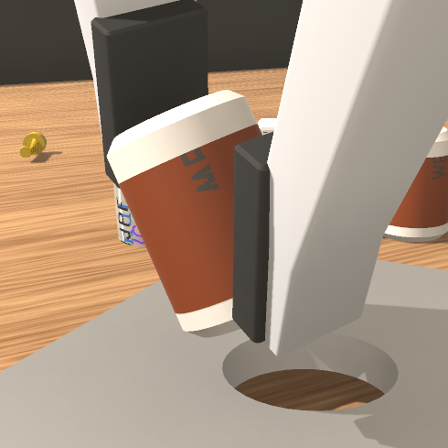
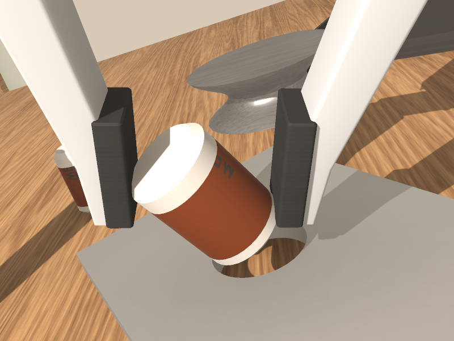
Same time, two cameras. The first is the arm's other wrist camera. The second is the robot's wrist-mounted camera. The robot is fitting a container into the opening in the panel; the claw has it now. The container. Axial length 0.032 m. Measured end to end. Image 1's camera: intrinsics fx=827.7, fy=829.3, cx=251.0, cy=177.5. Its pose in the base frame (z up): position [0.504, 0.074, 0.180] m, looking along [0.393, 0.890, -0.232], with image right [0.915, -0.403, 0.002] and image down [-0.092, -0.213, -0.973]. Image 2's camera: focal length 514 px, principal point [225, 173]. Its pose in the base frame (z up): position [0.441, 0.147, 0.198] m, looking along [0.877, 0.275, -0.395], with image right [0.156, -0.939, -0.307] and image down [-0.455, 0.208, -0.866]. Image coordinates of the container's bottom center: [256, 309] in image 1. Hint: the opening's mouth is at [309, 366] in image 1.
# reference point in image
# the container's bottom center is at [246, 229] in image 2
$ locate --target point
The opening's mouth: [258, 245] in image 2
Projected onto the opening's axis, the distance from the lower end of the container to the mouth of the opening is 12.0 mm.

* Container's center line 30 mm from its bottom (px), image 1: [177, 128]
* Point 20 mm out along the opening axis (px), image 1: [311, 248]
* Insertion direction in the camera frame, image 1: [0.00, 0.97, 0.23]
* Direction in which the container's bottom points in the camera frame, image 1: [0.40, 0.92, 0.03]
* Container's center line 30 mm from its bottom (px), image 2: [167, 162]
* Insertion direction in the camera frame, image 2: [0.31, 0.87, 0.39]
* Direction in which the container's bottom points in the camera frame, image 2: [0.63, 0.57, 0.52]
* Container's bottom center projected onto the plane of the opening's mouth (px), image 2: [259, 266]
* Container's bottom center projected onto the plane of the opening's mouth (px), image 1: [256, 382]
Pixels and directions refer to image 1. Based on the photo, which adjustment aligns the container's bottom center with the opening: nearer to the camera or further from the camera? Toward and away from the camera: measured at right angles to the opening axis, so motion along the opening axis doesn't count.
Further
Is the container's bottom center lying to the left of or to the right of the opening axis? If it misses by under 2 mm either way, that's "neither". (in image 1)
Left
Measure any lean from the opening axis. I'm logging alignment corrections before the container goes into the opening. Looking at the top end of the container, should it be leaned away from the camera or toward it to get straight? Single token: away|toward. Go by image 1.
toward
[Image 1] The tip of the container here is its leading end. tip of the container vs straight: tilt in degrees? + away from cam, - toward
-11°
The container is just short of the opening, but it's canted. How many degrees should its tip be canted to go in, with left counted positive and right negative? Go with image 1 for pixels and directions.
+24°
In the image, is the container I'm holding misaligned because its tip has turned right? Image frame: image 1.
Yes
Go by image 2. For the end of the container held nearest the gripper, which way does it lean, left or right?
left
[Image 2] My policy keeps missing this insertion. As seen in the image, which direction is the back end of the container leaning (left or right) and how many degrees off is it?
Left, 24 degrees
